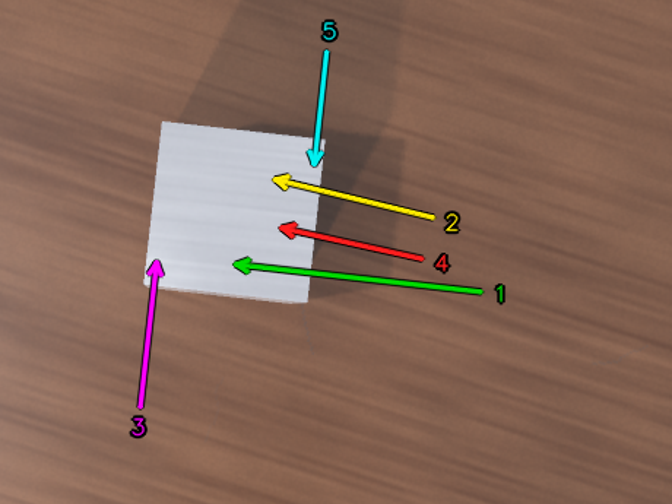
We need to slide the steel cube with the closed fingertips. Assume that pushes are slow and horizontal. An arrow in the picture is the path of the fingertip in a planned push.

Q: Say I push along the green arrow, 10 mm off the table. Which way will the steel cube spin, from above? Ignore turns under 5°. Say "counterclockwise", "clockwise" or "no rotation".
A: clockwise
